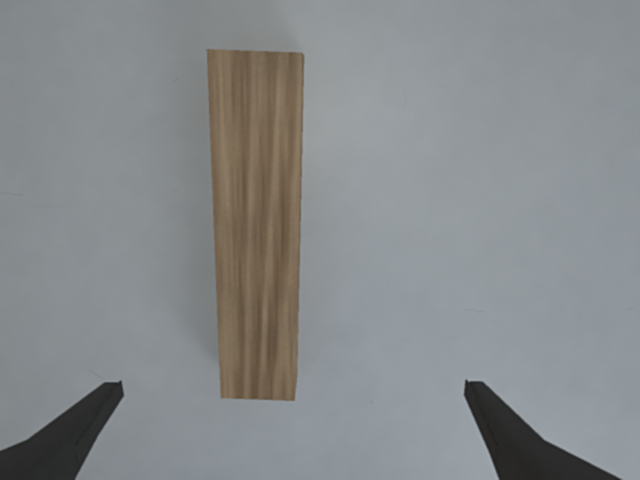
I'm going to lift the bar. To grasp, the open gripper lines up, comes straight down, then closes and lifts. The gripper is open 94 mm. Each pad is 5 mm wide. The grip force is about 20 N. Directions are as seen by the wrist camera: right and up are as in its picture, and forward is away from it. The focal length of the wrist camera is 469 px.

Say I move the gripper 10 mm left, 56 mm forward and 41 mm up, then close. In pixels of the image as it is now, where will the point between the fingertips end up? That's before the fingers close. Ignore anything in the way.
(276, 238)

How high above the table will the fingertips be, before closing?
7 mm

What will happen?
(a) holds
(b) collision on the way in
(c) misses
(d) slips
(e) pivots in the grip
a
